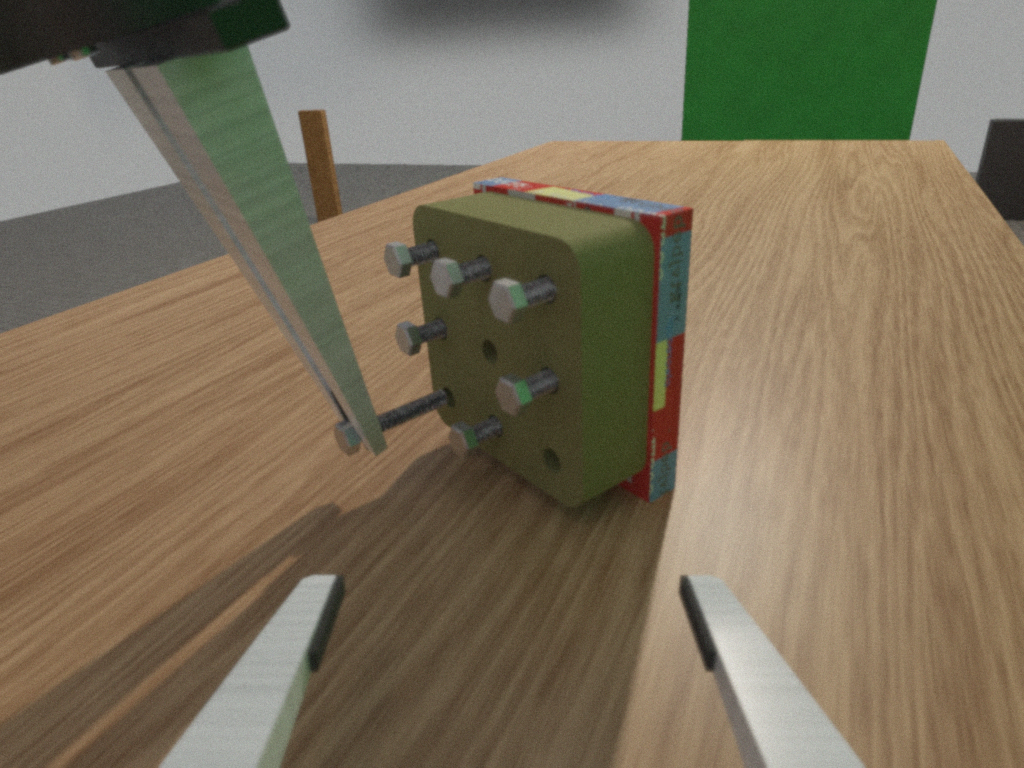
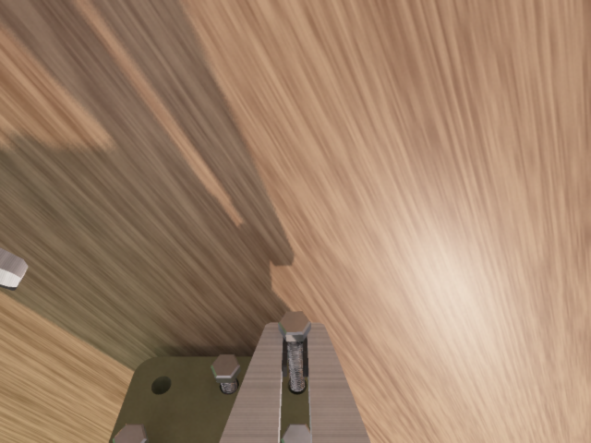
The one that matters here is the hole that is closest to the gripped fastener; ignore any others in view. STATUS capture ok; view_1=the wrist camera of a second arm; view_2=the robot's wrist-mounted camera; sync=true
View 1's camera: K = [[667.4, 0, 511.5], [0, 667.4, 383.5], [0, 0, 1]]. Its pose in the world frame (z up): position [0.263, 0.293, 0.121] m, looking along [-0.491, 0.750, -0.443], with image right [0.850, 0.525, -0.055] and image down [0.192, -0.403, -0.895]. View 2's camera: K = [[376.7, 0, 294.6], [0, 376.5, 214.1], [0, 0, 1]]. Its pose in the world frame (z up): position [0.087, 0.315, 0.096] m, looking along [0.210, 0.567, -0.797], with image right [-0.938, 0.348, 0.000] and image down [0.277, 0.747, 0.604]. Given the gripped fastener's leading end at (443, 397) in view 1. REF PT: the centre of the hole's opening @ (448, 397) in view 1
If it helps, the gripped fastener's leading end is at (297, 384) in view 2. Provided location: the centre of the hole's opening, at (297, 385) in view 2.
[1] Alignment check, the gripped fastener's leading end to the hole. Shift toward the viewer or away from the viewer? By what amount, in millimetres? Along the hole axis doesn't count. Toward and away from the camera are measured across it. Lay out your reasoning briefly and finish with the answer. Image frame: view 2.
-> View 2: tip at (297, 384), hole at (297, 385)
View 1: tip at (443, 397), hole at (448, 397)
Let g be the gap along the axis, d the offset away from view 2's camera, and s the offset to the right in view 2
s ≈ 0.0 mm
In view 2 it looks 0.2 mm out along the axis: 0.48 g + 0.88 d = 0.2
In view 1 it looks 1.6 mm out along the axis: 0.89 g + 0.23 d + 0.38 s = 1.6
Solving: g = 2.0 mm, d = -0.9 mm
Final answer: 0.9 mm away
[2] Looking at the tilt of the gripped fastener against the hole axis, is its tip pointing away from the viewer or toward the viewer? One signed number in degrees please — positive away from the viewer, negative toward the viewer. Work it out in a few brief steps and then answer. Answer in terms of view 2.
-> If it were straight, the gripped fastener would be seen about 29° from end-on
It's seen about 30° from end-on
Its tail end leans 30 - 29 = 1° away from the viewer, so its tip points toward the viewer
Final answer: -1
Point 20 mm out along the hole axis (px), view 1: (396, 417)
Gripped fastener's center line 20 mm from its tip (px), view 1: (391, 419)
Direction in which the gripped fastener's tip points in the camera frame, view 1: [0.77, -0.34, 0.54]
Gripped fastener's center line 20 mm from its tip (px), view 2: (295, 353)
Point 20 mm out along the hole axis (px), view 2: (297, 355)
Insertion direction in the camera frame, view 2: [0.00, 0.80, 0.60]
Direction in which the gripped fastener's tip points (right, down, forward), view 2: [0.03, 0.81, 0.59]
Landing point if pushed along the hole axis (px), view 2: (297, 387)
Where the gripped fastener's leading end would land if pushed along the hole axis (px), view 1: (448, 395)
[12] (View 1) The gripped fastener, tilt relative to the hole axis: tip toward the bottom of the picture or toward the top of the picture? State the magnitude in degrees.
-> 2° up
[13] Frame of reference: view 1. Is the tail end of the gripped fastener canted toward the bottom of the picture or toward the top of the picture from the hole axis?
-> Down
